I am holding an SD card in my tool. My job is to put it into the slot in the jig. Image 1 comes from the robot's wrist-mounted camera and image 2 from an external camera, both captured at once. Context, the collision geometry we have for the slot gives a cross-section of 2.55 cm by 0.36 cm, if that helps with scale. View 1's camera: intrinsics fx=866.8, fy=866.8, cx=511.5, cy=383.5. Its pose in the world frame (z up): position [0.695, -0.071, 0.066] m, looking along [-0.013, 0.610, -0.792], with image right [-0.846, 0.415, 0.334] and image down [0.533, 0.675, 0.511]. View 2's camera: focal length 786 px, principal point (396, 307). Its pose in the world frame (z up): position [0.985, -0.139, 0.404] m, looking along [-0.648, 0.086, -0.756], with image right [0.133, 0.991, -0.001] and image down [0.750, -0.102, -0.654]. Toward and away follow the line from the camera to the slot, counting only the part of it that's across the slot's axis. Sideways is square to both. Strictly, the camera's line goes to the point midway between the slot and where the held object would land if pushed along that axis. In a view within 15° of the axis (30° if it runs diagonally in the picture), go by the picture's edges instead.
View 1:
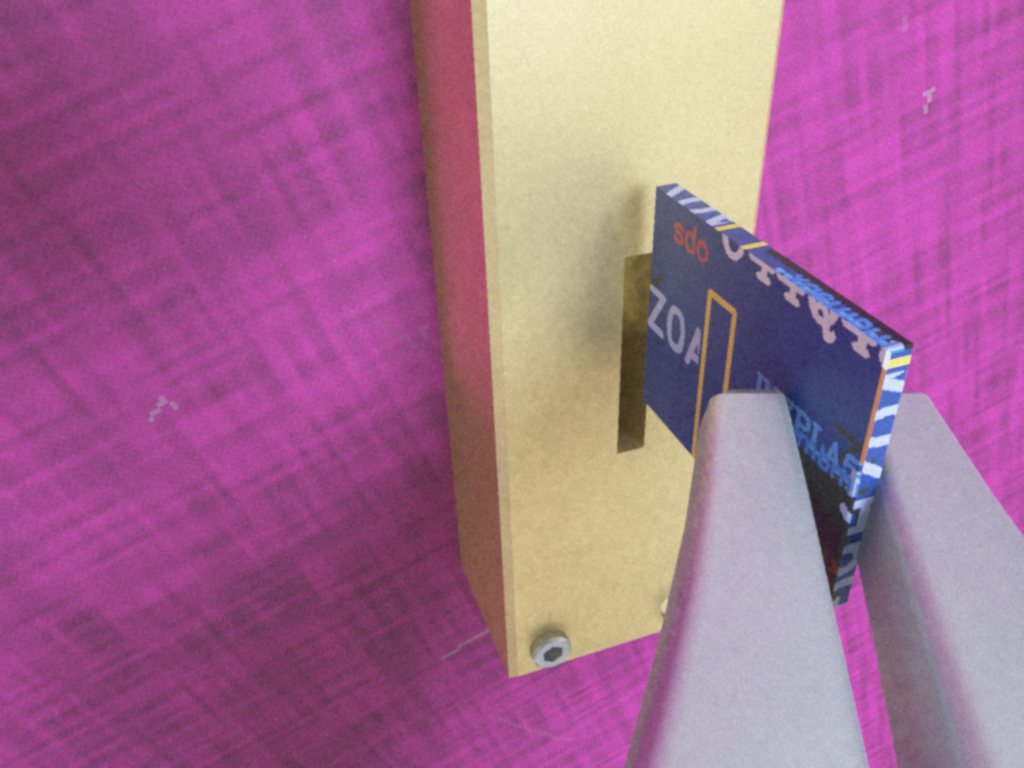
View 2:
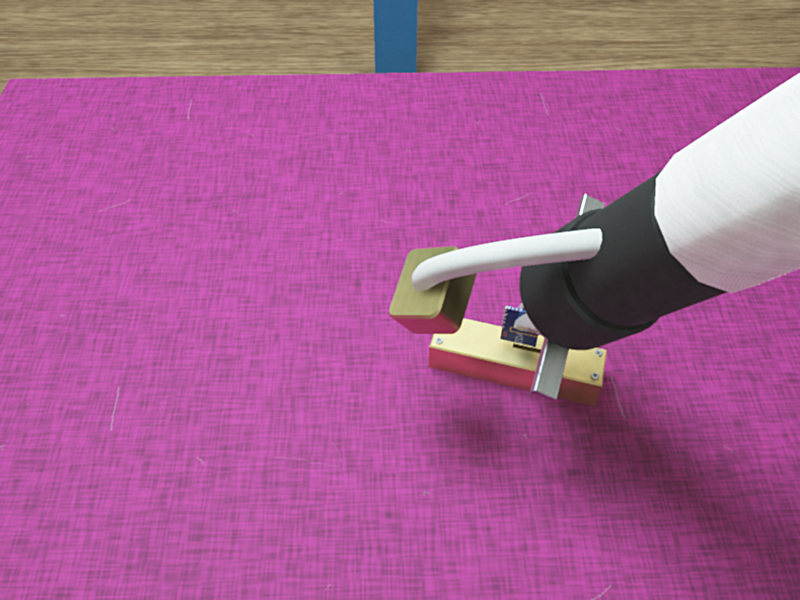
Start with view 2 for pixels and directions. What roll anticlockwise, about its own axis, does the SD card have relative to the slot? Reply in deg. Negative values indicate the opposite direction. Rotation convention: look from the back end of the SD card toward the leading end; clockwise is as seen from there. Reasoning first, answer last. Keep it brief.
Across its leading end, its midline runs from (500, 338) to (536, 346)
Matched to the slot, that would run from (500, 338) to (536, 346)
So it's rolled about 0°
=> 0

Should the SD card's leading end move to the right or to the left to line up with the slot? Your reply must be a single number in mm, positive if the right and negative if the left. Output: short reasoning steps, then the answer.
Leading end at (518, 342), slot at (531, 349)
Gap along the axis ≈ 4.3 mm
Pushed straight in, it lands at (517, 346)
Its miss has a component of 14.9 px to the left
Scale that way ≈ 1.53 px/mm
Offset = 14.9 / 1.53 = 9.7 mm
=> 9.7

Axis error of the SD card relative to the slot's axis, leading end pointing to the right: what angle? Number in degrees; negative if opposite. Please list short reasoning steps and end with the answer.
Leading end at (518, 342)
30 mm back along its center line: (523, 312)
If it were straight, that would be at (523, 312)
The difference has a component of 0.0 px to the left
At about 1.6 px/mm, that's 0.0 / 1.6 = 0.0 mm
Its back end leans asin(0.0 / 30) = 0° that way
=> 0

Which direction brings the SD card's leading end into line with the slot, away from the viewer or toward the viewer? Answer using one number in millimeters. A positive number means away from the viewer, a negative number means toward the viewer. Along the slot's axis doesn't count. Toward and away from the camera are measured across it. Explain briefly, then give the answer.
View 2: leading end at (518, 342), slot at (531, 349)
View 1: leading end at (657, 298), slot at (635, 359)
Let g be the gap along the axis, d the offset away from view 2's camera, and s the offset to the right in view 2
s ≈ -9.8 mm
In view 2 it looks 2.7 mm out along the axis: 0.63 g + 0.78 d + 0.01 s = 2.7
In view 1 it looks 5.8 mm across the axis (right is positive): 0.82 d - 0.58 s = 5.8
Solving: g = 4.3 mm, d = 0.1 mm
=> -0.1

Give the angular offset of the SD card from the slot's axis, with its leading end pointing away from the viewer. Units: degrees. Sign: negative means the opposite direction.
0
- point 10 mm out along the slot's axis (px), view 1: (679, 407)
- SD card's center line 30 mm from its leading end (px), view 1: (848, 475)
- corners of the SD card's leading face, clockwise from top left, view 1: (654, 185), (675, 182), (659, 394), (642, 398)
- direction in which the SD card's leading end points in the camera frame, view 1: [-0.33, -0.51, 0.79]
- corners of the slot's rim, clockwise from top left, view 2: (513, 343), (551, 351), (550, 355), (512, 347)
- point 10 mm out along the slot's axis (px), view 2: (533, 340)
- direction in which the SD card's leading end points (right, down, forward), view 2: [0.00, 0.65, 0.76]
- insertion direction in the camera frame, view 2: [0.00, 0.65, 0.76]
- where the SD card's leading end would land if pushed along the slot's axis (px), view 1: (638, 280)
